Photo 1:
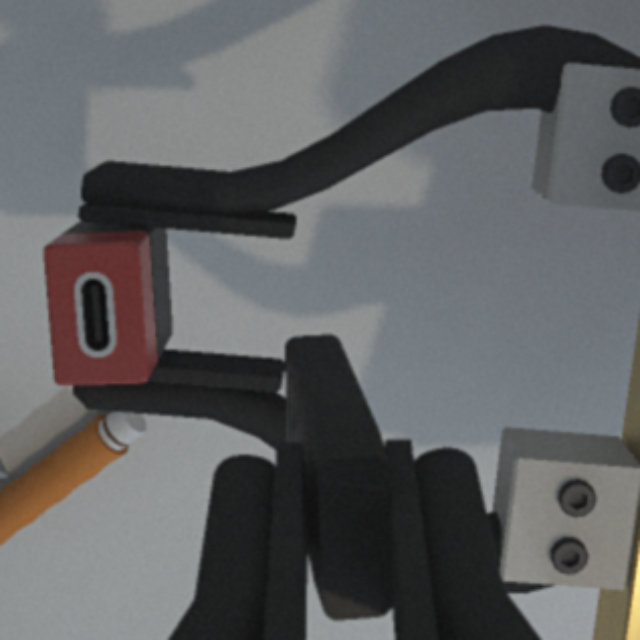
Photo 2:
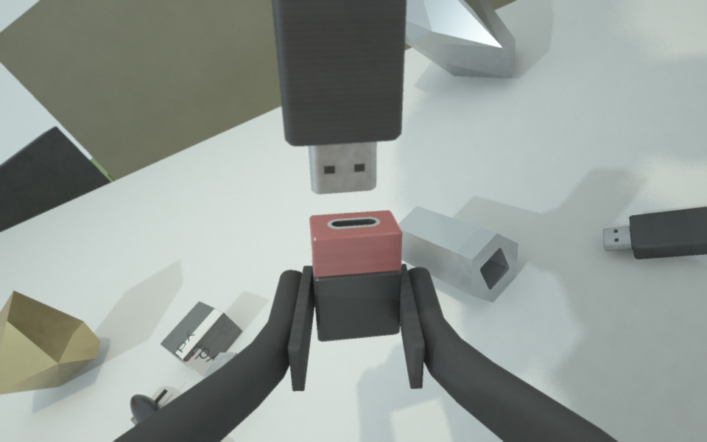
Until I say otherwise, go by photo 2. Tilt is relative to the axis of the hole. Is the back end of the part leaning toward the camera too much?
Yes
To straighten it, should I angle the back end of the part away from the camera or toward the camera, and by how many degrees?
Away from the camera, 6.0 degrees
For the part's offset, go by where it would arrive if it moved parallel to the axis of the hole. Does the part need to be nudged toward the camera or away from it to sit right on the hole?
Away from it
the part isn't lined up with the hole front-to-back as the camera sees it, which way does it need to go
back, away from the camera
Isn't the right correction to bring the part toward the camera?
No
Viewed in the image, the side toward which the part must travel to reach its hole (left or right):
Right
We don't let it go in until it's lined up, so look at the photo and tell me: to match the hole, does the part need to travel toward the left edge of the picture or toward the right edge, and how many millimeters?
Toward the right edge, 1.4 mm
